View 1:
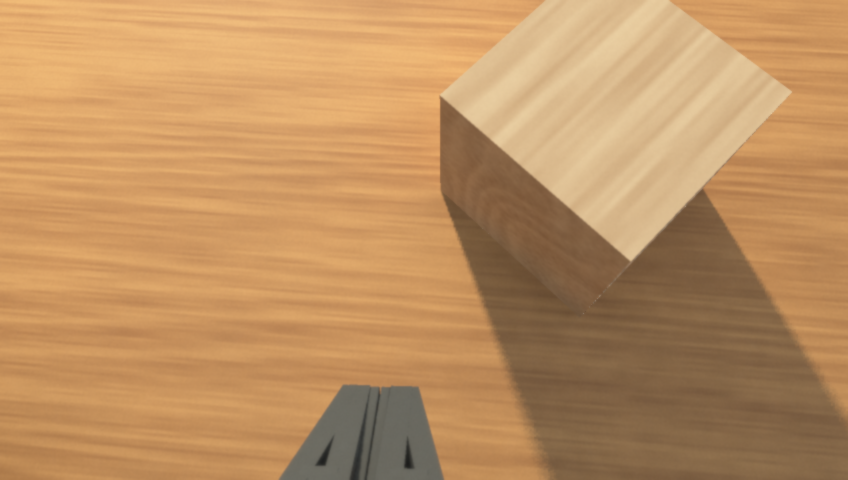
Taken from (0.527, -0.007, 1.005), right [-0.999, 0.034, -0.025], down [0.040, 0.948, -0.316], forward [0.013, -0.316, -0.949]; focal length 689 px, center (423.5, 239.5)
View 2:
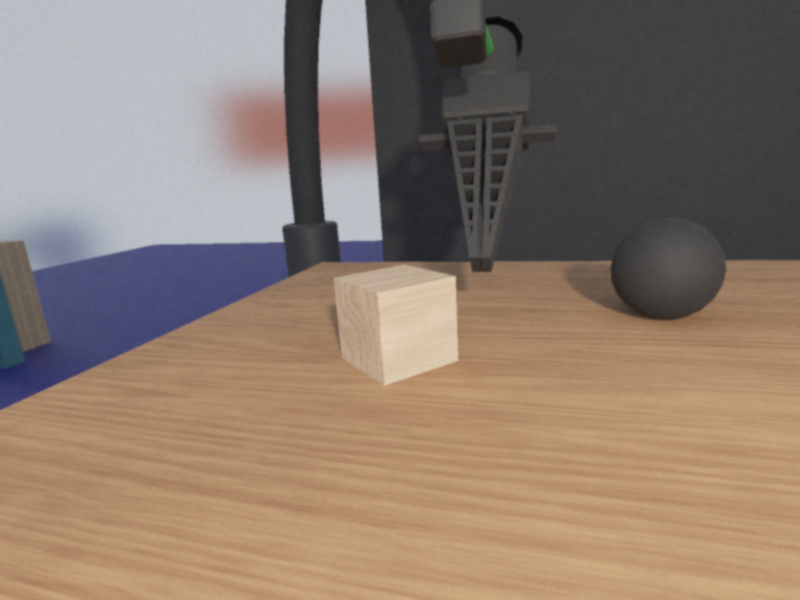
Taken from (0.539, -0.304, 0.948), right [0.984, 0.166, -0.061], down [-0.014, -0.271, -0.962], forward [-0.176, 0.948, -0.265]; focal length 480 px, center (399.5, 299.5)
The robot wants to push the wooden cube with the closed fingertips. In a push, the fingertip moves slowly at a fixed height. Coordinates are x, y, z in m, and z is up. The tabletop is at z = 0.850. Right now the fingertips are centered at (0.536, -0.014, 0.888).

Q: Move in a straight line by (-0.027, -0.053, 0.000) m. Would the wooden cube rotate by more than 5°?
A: Yes.

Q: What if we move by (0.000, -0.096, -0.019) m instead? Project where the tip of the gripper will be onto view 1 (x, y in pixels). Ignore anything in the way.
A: (382, 11)

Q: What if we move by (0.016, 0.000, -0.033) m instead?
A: (317, 440)

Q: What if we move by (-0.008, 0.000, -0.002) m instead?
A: (432, 428)

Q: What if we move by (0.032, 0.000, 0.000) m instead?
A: (190, 439)

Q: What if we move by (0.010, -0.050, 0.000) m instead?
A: (325, 153)
